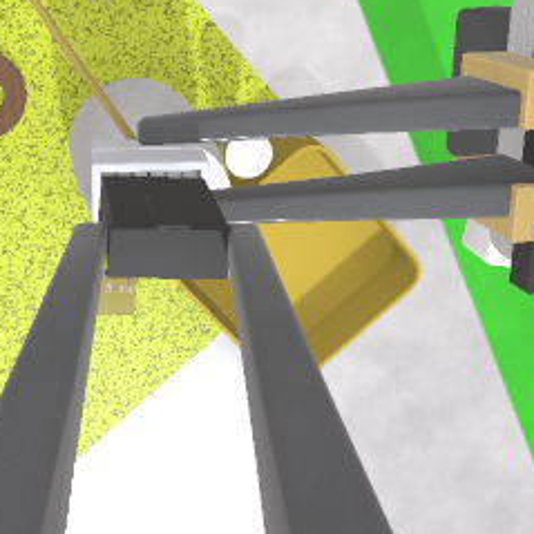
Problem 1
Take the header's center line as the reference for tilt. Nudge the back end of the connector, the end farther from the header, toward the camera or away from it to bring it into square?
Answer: Toward the camera
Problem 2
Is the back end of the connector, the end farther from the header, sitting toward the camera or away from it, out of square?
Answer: Away from it
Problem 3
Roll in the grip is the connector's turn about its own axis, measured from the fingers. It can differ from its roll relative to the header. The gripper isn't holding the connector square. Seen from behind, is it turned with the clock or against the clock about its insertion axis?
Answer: It's turned with the clock.
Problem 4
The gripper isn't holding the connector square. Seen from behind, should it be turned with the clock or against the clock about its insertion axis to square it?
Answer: It should be turned against the clock.
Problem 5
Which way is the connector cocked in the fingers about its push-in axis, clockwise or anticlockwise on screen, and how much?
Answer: clockwise, 7°
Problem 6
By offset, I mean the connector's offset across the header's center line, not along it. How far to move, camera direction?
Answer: 2.5 mm away from the camera.
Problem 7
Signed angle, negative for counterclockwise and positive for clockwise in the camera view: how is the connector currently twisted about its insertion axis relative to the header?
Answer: 6°
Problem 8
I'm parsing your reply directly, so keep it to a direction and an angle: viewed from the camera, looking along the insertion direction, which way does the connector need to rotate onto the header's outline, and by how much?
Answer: counterclockwise 6°
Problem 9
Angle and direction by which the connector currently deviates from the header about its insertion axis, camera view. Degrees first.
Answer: 6° clockwise
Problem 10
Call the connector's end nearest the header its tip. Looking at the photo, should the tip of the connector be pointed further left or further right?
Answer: It should be pointed further right.
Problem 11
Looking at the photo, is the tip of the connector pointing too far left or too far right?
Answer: It's pointing too far left.
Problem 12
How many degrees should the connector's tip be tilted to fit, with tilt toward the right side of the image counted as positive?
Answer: 4°
